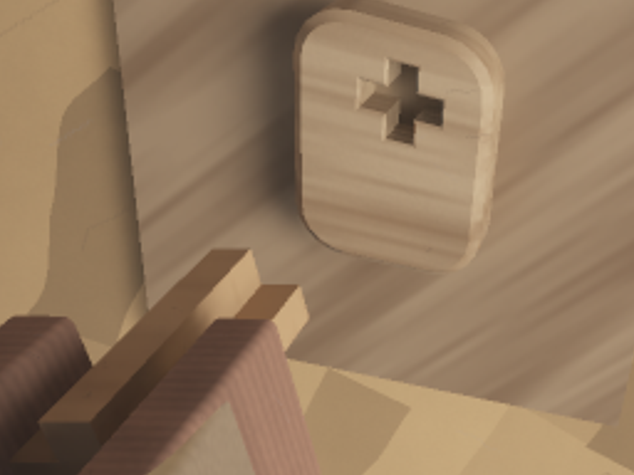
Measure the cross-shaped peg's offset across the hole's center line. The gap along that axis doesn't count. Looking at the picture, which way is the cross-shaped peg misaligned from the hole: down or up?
Down
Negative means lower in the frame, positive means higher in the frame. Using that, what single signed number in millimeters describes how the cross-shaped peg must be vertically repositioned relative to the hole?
+3.2 mm
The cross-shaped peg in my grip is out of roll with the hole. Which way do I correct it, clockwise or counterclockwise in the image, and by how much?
Clockwise, by 14°.
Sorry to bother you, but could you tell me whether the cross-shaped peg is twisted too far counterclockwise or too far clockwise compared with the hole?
Counterclockwise
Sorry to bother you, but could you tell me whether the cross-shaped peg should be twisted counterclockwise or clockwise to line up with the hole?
Clockwise
